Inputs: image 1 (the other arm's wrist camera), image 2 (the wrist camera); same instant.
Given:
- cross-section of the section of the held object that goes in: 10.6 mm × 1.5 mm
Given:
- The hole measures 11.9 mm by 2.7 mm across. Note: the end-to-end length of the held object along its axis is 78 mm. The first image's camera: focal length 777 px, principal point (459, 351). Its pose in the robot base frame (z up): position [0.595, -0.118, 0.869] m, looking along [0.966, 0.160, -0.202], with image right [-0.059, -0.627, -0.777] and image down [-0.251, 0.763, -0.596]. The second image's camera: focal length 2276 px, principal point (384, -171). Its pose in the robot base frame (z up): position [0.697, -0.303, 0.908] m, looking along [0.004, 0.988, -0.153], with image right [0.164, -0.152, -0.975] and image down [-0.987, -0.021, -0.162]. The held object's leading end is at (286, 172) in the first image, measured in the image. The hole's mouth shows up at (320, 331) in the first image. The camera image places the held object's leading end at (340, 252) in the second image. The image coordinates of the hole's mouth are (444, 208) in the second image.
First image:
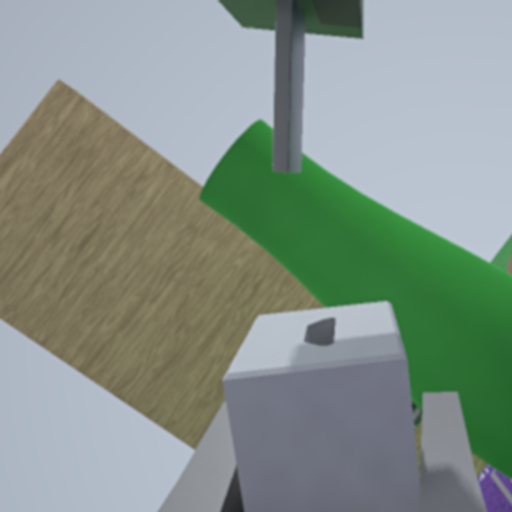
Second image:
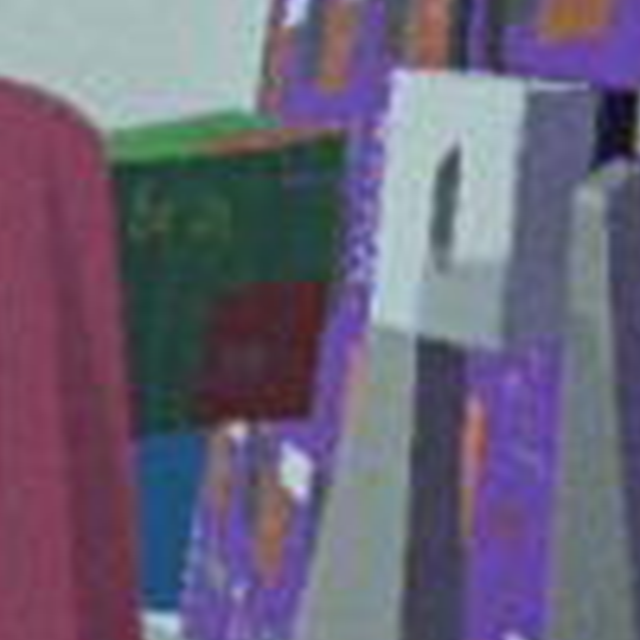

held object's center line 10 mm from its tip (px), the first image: (289, 45)
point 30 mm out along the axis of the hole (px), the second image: (240, 223)
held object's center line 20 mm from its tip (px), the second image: (227, 267)
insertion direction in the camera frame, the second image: [0.56, 0.10, 0.82]
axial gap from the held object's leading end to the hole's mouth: 14.5 mm
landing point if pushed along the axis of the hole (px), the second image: (433, 243)
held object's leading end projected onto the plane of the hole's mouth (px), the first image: (309, 340)

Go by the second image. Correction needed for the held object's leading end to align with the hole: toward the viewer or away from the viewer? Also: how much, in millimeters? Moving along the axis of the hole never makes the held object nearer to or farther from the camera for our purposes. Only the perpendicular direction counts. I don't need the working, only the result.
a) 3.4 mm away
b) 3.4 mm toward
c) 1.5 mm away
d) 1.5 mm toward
d

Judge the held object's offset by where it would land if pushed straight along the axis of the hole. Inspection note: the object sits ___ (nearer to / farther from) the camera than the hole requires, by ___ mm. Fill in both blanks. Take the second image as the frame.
Farther from, 1.5 mm

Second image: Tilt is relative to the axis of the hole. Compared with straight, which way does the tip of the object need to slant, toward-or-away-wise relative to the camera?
Toward the camera

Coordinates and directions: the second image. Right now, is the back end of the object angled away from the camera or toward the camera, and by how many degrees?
Toward the camera, 9.3 degrees

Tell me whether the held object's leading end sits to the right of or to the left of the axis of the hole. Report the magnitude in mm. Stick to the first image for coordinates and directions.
1.0 mm left

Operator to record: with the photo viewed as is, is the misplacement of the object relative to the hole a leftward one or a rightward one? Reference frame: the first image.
Leftward
